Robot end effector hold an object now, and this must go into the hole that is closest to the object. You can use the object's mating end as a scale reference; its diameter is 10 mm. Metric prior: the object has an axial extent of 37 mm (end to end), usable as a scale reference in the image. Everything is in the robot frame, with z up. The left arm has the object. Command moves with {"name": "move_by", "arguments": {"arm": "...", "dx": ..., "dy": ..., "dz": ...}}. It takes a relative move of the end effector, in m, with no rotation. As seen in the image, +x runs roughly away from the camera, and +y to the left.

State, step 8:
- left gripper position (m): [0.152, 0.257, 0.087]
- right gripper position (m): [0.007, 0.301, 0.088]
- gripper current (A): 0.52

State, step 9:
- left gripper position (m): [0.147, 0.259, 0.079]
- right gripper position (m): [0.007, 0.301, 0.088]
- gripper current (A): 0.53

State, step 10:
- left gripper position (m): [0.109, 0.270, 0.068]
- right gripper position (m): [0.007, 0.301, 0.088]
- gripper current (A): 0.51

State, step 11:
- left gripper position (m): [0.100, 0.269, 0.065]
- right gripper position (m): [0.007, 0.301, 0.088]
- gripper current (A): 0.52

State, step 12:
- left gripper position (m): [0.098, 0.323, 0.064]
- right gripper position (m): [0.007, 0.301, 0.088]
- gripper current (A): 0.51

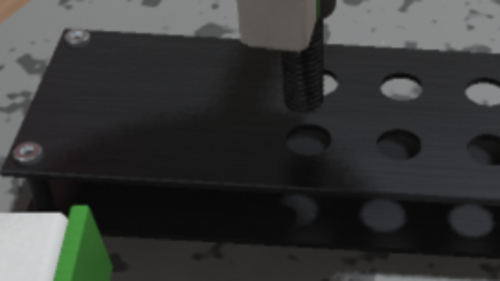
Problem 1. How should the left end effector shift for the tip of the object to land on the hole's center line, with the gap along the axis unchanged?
{"name": "move_by", "arguments": {"arm": "left", "dx": -0.001, "dy": -0.001, "dz": 0.000}}
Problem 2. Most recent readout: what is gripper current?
0.51 A
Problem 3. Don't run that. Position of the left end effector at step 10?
[0.109, 0.270, 0.068]
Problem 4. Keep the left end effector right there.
{"name": "move_by", "arguments": {"arm": "left", "dx": 0.000, "dy": 0.000, "dz": 0.000}}
